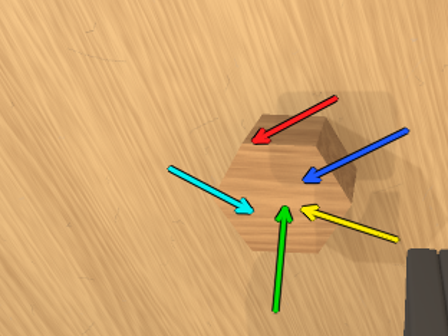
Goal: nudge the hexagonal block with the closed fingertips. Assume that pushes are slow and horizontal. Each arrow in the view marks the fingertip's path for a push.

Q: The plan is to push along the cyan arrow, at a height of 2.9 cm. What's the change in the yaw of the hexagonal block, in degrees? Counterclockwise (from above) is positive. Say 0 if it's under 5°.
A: 25
